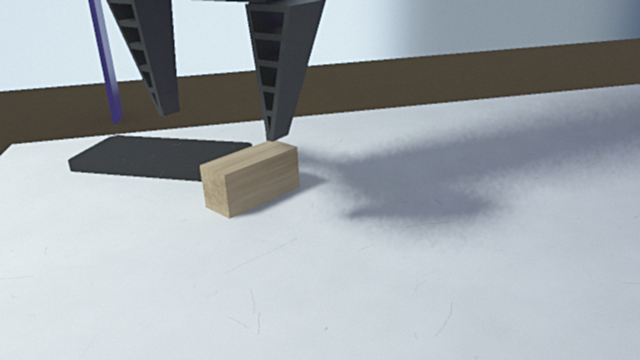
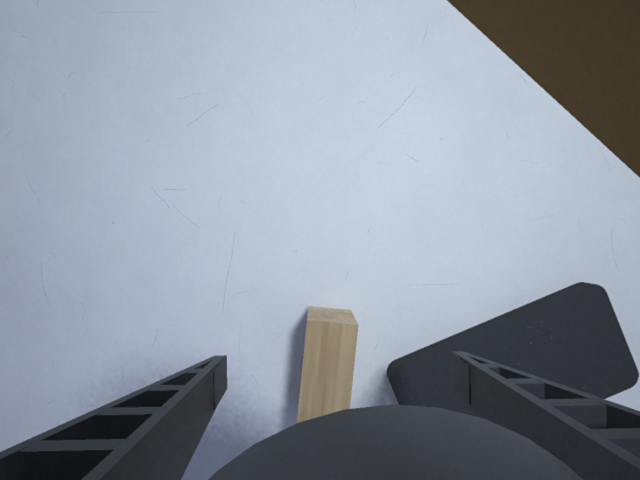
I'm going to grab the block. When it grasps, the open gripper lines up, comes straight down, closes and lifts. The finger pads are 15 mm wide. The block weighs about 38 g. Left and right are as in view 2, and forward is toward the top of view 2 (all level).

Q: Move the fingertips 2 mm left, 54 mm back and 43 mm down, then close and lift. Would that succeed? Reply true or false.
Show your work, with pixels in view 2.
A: Open fingertips: (246, 429) and (414, 426)
Their height above the table: 19 mm
Way in: clear.
The fingers overlap it by 14 mm from their tips.
Width at the pads: 27 mm
Once gripped, the pads press on it head-on.
Weight: about 38 g
Center of mass: (325, 370), 32 mm horizontally from the middle of where it's gripped
The pads can hold that.
Answer: true

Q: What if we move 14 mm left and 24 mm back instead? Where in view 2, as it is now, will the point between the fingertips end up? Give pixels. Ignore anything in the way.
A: (307, 424)

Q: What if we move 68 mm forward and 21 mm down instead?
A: (336, 220)

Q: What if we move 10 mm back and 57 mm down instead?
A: (332, 345)

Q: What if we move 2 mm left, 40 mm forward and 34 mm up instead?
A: (341, 295)

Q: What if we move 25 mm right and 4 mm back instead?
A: (394, 379)

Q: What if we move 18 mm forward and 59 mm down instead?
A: (332, 301)

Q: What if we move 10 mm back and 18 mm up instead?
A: (343, 416)
